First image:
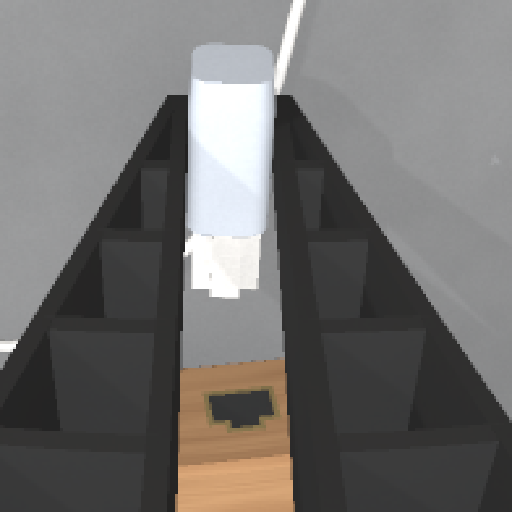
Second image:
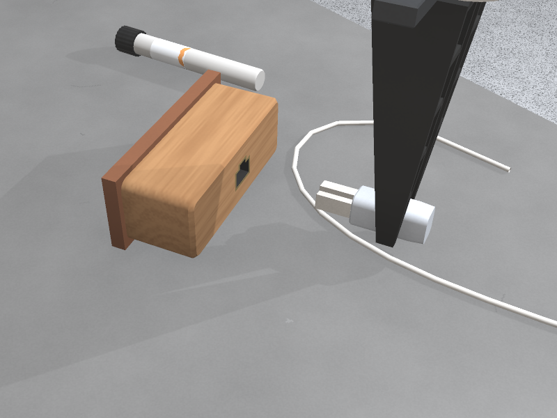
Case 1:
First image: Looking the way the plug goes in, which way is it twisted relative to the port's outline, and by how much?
Clockwise, 8°

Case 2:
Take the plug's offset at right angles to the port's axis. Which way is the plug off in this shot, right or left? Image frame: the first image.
It's off to the left.

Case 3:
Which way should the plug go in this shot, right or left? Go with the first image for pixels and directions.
It should go right.

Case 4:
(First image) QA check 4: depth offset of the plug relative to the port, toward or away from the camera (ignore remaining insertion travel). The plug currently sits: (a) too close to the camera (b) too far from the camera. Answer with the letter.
b

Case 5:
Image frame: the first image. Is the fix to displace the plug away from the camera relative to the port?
No
